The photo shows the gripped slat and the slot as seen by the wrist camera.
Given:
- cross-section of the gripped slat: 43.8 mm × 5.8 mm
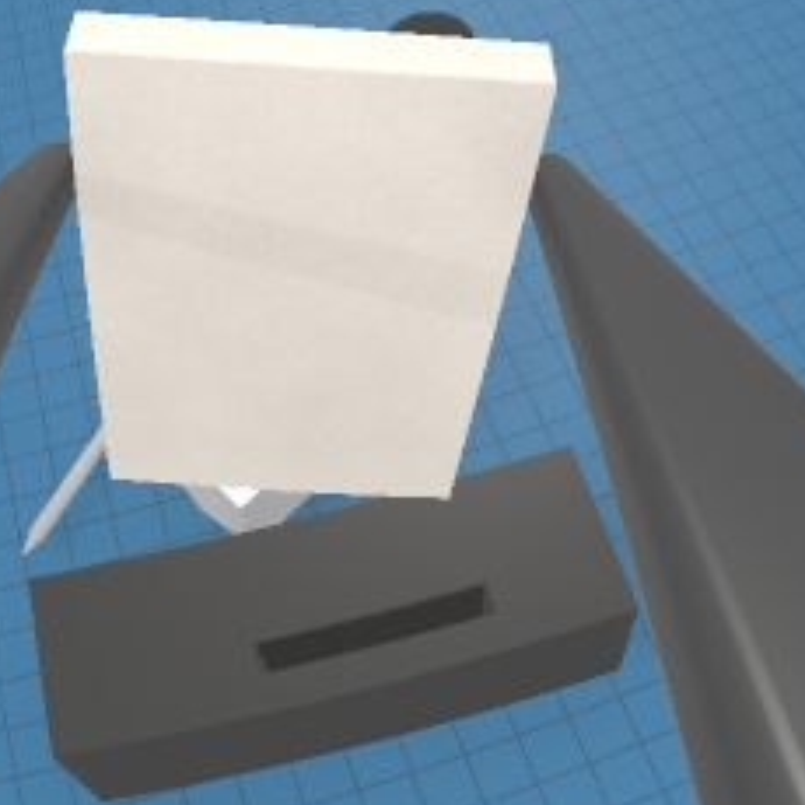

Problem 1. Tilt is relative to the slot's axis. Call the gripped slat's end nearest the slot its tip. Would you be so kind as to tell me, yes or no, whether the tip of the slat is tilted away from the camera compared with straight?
No
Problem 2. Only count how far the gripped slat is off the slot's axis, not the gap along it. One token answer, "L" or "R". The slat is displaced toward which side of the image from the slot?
L
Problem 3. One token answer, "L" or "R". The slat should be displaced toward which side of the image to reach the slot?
R
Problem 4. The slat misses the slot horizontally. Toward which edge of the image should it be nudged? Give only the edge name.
right
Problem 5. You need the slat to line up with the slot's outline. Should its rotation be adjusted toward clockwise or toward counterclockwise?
It should be adjusted toward counterclockwise.
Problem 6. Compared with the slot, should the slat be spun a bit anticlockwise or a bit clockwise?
anticlockwise
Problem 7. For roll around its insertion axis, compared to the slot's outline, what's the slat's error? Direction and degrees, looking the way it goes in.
Clockwise 14°
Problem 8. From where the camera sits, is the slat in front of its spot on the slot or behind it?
in front
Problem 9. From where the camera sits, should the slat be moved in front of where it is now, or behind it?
behind
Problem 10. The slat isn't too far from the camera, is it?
No, it isn't.
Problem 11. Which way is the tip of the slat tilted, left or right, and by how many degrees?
Left, 10 degrees
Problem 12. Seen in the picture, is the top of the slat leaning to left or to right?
right
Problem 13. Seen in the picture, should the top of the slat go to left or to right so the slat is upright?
left
